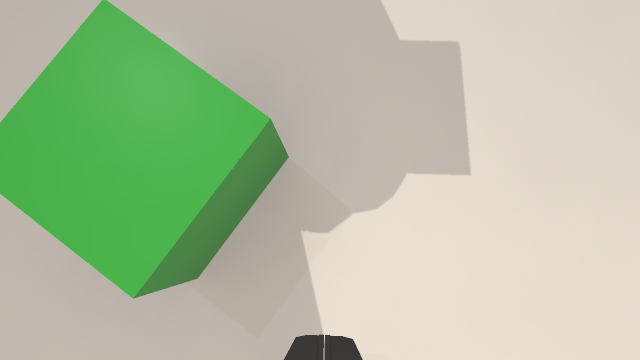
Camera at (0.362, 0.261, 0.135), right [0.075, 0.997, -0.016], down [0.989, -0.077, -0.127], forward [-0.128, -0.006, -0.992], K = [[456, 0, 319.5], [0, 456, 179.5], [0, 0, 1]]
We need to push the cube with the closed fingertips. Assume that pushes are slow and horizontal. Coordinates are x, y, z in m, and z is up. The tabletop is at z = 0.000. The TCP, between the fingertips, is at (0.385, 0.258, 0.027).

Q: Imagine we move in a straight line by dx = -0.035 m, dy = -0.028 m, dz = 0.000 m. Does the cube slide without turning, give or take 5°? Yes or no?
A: Yes

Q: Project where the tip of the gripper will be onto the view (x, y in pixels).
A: (198, 198)

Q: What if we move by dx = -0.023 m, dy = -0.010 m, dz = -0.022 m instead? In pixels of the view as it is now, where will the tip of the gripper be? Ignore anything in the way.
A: (284, 244)
